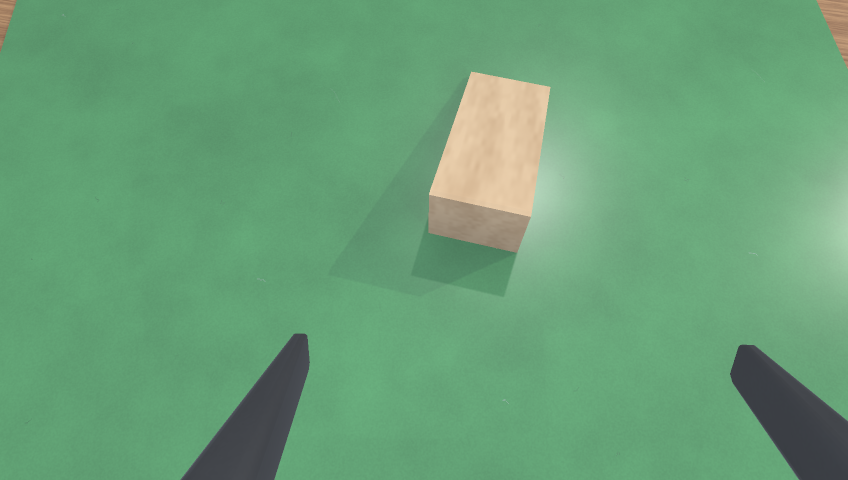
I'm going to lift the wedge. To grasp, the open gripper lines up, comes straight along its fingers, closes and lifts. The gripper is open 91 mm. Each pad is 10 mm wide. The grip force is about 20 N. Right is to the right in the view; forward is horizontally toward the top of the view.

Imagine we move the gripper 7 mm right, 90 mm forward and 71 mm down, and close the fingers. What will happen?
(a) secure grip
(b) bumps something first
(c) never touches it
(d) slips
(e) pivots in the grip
a

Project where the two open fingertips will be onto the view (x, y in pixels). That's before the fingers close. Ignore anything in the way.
(378, 164) and (610, 169)

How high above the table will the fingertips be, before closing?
11 mm

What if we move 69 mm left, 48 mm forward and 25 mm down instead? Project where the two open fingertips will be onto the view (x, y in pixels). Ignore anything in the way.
(99, 205) and (413, 212)
